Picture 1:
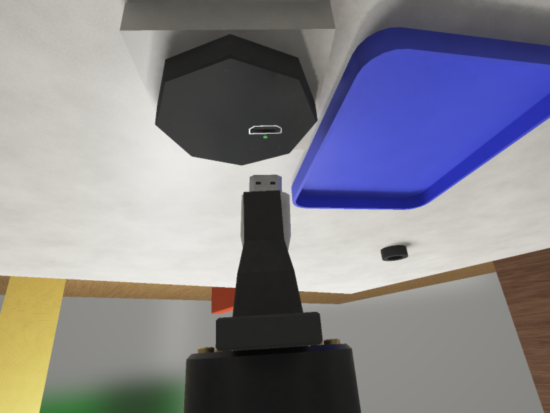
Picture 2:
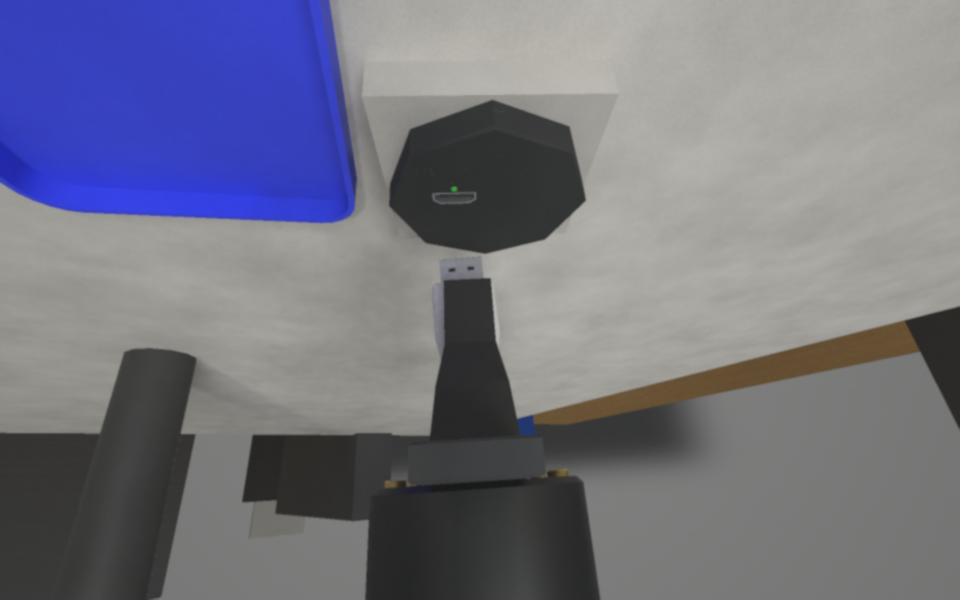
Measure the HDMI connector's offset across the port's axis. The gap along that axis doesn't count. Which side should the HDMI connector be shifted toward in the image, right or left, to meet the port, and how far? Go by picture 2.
Left, 1.2 mm
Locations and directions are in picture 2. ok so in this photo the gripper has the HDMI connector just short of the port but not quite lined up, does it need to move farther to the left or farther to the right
farther to the left
